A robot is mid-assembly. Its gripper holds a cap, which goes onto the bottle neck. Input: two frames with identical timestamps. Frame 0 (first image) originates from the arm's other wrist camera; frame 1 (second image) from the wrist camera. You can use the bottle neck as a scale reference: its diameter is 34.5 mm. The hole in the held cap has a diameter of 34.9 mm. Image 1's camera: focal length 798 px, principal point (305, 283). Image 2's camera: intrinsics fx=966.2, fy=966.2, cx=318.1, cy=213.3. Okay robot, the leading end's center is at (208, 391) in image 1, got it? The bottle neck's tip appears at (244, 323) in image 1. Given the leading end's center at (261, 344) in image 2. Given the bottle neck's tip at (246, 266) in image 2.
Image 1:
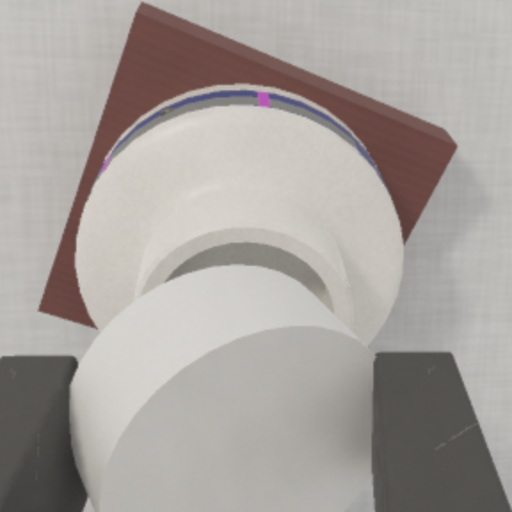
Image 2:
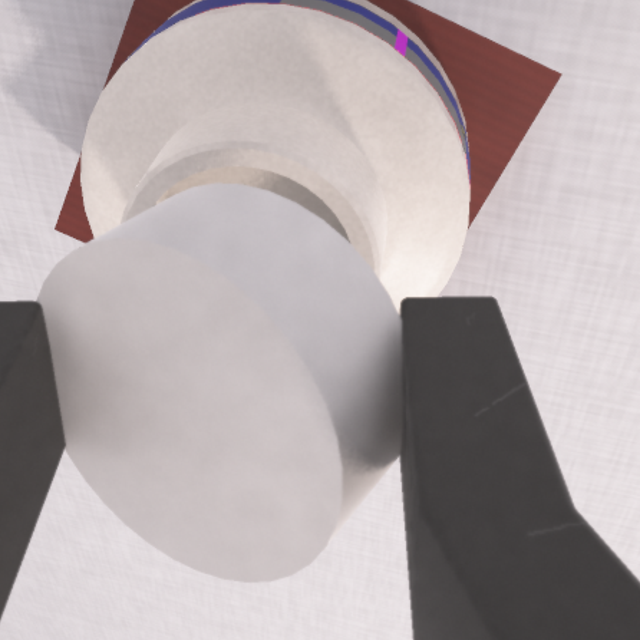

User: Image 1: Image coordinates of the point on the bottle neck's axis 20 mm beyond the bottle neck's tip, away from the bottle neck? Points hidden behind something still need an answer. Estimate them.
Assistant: (247, 402)
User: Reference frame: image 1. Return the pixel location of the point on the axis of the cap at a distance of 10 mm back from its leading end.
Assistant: (238, 435)
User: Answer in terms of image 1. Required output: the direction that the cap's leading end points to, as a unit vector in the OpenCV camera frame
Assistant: [-0.47, -0.46, 0.75]
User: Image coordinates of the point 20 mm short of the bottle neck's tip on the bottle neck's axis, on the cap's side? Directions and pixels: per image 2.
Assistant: (211, 357)
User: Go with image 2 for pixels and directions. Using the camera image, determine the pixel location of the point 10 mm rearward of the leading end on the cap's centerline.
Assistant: (208, 389)
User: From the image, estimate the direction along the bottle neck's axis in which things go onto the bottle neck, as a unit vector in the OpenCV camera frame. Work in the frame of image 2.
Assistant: [0.13, -0.46, 0.88]
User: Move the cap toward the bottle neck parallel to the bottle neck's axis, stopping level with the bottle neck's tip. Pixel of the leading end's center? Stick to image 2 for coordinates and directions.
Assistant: (285, 268)
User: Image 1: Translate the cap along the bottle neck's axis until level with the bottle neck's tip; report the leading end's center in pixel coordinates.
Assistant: (211, 325)
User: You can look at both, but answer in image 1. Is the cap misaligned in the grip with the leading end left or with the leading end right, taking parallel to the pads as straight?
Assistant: left
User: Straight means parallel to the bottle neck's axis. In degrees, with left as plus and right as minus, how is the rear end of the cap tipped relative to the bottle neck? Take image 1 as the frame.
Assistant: -23°
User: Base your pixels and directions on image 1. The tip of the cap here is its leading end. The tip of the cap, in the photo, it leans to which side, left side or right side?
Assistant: left
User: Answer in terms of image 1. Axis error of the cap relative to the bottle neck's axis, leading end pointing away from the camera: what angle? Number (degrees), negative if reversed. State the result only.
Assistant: -1
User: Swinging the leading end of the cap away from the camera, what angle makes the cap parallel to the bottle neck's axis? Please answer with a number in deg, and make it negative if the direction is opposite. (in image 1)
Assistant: 1
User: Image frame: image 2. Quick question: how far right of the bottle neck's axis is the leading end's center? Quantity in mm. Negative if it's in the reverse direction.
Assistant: 4.9
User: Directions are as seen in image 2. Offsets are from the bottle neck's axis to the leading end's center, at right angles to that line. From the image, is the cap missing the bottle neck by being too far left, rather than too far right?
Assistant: No
